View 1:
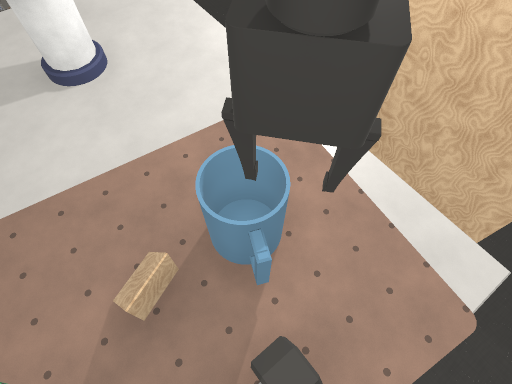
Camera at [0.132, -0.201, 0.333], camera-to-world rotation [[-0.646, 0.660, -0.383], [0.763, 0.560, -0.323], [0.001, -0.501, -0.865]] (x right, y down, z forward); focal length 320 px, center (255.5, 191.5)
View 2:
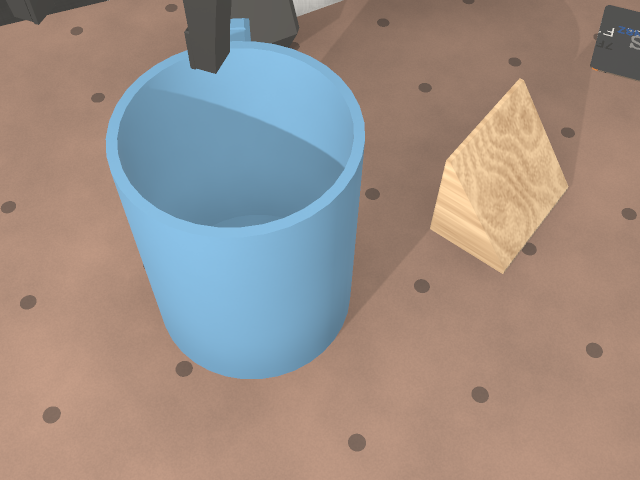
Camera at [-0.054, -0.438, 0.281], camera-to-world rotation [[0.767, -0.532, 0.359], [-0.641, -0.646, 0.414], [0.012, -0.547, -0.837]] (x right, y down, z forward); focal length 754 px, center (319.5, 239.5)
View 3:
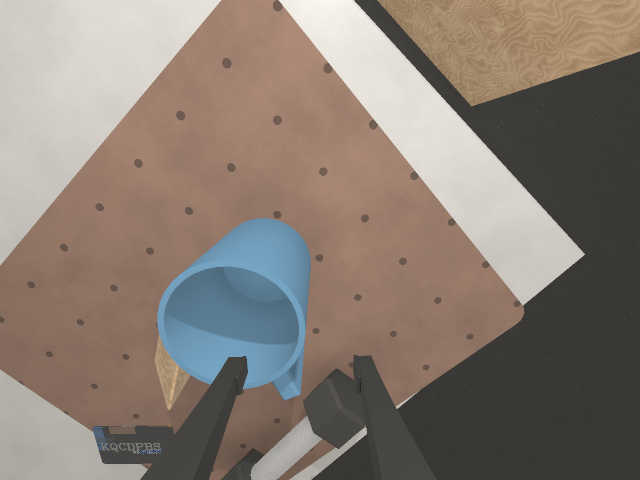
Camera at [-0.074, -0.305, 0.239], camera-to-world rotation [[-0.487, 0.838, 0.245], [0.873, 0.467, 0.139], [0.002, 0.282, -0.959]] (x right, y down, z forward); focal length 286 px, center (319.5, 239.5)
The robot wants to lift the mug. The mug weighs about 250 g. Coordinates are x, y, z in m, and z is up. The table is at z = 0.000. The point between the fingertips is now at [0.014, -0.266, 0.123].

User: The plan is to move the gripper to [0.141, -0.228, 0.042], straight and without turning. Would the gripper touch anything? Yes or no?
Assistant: Yes

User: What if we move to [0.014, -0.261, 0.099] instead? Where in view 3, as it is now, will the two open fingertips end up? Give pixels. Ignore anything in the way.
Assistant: [266, 337] and [356, 336]

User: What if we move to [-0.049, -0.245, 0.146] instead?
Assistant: [359, 301] and [500, 300]

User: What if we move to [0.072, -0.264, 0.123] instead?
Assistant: [204, 444] and [300, 443]

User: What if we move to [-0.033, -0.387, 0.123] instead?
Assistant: [11, 144] and [144, 143]

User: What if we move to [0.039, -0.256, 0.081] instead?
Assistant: [261, 352] and [339, 351]

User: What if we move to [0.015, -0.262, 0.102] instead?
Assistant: [262, 341] and [353, 340]

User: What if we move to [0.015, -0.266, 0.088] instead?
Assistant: [260, 324] and [345, 323]

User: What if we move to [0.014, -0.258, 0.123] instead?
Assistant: [261, 370] and [366, 369]
